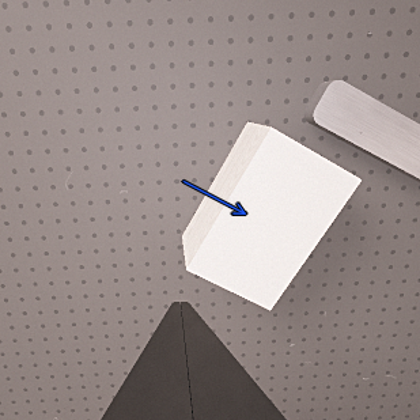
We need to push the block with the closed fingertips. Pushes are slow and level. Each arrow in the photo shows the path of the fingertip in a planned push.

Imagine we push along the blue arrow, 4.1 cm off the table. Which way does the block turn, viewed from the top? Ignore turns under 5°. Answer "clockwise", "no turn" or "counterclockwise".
no turn
